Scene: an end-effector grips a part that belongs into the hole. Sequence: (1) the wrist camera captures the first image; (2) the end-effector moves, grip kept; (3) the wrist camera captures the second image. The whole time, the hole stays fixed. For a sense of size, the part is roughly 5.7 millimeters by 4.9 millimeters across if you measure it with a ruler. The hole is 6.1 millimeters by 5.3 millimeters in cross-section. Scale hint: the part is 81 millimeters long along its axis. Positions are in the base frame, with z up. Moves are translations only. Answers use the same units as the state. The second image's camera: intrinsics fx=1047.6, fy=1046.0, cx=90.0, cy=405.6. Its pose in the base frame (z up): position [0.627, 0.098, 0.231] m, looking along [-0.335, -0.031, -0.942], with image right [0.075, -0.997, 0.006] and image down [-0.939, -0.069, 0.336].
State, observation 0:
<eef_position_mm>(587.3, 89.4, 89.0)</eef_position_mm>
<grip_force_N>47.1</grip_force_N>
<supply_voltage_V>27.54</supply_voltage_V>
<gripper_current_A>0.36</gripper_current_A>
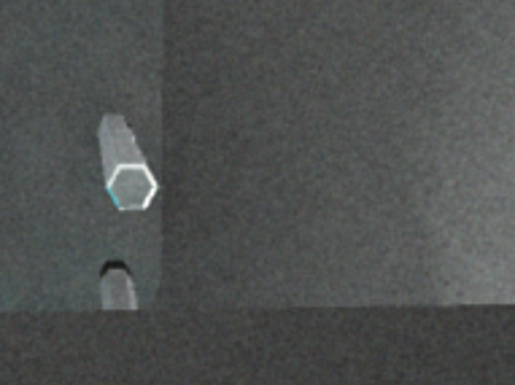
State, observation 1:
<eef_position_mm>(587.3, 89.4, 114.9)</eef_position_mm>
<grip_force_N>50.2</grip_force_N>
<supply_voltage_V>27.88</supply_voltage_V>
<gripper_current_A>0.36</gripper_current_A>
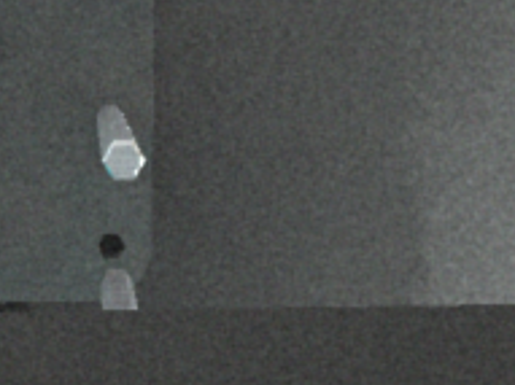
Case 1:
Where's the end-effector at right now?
(587.3, 89.4, 114.9)
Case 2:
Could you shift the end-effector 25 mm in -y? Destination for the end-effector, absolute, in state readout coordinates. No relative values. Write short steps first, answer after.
Now at (587.3, 89.4, 114.9)
Move by (0.0, -25.0, 0.0)
x: 587.3 + 0.0 = 587.3
y: 89.4 - 25.0 = 64.4
z: 114.9 + 0.0 = 114.9
Answer: (587.3, 64.4, 114.9)
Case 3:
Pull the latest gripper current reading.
0.36 A
